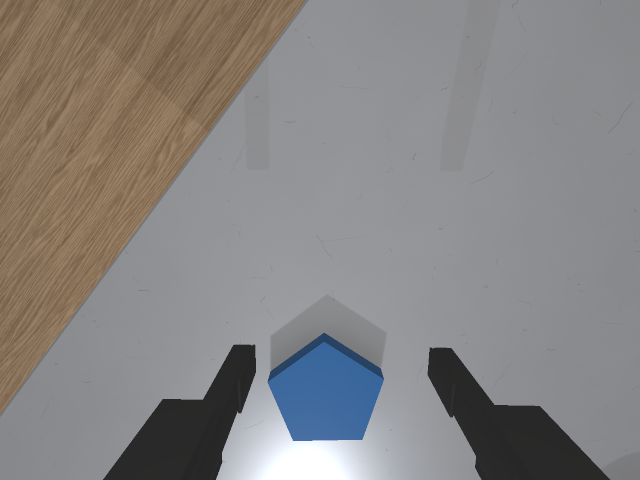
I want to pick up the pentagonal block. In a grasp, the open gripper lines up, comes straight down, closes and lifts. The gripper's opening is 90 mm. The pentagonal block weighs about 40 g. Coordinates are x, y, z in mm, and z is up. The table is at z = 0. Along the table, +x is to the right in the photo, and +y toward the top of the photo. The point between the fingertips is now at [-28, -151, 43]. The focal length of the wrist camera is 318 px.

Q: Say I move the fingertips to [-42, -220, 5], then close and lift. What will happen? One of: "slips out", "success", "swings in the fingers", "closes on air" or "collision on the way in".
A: success

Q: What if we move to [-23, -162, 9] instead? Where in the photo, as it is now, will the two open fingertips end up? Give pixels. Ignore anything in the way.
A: [275, 344] and [417, 346]

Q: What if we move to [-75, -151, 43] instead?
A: [166, 357] and [337, 360]
